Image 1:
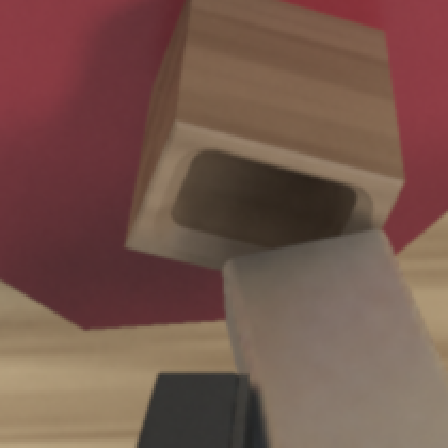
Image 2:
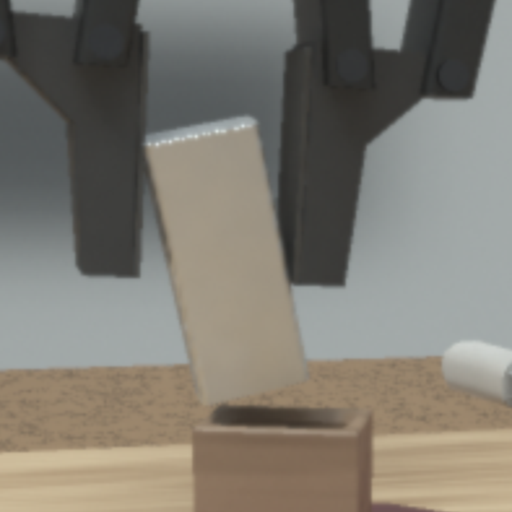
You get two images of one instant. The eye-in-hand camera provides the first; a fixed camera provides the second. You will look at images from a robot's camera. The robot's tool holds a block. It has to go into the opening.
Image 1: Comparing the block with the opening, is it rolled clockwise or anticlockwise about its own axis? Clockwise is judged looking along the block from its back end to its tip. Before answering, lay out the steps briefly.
Across its tip, its midline runs from (224, 298) to (386, 264)
Matched to the opening, that would run from (228, 272) to (381, 290)
So it's rolled about 21° anticlockwise
So: anticlockwise
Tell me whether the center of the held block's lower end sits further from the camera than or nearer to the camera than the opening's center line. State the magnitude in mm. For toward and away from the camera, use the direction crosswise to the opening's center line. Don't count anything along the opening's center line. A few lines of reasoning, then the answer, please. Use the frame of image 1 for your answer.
Image 1: tip at (307, 281), opening at (264, 217)
Image 2: tip at (252, 385), opening at (285, 417)
Let g be the gap along the axis, d the offset away from image 1's camera, and s the offset to the right in image 1
s ≈ 4.2 mm
In image 1 it looks 5.9 mm out along the axis: 0.68 g + 0.73 d - 0.02 s = 5.9
In image 2 it looks 4.9 mm out along the axis: 0.98 g + 0.21 d - 0.03 s = 4.9
Solving: g = 4.2 mm, d = 4.3 mm
So: further, 4.3 mm
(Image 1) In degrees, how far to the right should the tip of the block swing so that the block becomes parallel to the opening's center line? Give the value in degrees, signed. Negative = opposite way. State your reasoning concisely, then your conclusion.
Tip at (307, 281)
10 mm back along its center line: (332, 357)
If it were straight, that would be at (309, 368)
The difference has a component of 22.9 px to the right
At about 11.18 px/mm, that's 22.9 / 11.18 = 2.0 mm
Its back end leans asin(2.0 / 10) = 12° that way, so its tip points to the left
So: 12
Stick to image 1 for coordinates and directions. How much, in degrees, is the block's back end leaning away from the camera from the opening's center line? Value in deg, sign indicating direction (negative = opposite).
-6
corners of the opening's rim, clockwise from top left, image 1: (196, 156), (364, 200), (328, 274), (164, 234)
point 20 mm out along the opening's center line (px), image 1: (259, 391)
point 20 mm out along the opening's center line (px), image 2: (284, 283)
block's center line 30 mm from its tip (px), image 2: (210, 189)
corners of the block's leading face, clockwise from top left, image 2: (194, 389), (299, 364), (311, 380), (203, 407)
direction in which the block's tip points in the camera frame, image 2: [0.13, 0.93, 0.35]
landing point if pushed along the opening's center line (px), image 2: (252, 413)
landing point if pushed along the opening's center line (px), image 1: (306, 248)
